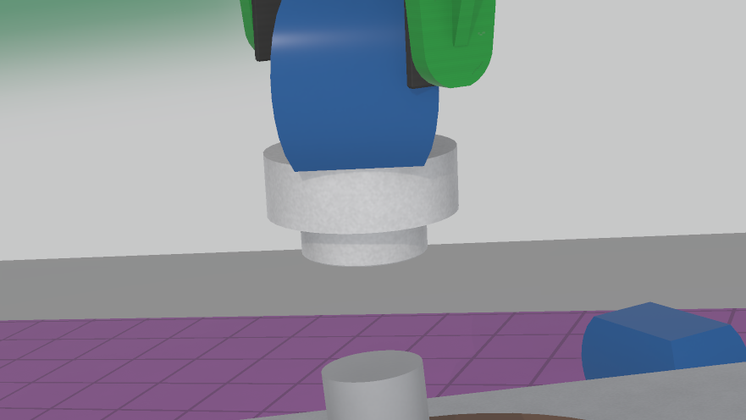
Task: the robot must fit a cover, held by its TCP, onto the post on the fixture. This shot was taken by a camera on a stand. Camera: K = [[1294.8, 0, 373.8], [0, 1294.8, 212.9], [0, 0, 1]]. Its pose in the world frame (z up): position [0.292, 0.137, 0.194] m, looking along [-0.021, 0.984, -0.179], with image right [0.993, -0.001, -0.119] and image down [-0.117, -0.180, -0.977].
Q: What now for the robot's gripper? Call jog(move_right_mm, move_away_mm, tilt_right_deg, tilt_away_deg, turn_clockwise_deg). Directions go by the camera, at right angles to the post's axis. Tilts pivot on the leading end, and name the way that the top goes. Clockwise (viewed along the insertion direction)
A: jog(-1.7, 8.6, -4, 3, 0)

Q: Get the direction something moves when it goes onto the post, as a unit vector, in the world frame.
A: [0.00, 0.00, -1.00]

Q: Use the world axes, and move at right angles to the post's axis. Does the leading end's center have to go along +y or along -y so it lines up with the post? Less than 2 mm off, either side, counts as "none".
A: +y

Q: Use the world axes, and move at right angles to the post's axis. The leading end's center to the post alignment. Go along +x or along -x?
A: -x

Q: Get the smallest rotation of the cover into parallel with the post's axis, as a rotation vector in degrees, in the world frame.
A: [-3, -4, 0]

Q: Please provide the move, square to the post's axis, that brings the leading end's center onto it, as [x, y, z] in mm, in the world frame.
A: [-2.0, 8.5, 0.0]
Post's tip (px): (371, 365)
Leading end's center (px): (364, 249)
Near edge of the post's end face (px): (373, 381)
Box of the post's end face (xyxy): [321, 350, 422, 382]
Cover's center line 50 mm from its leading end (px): (354, 25)
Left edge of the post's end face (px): (321, 372)
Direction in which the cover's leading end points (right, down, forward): [0.04, 0.97, 0.24]
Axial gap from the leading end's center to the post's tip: 30 mm
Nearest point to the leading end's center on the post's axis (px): (356, 243)
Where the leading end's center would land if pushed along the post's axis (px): (380, 375)
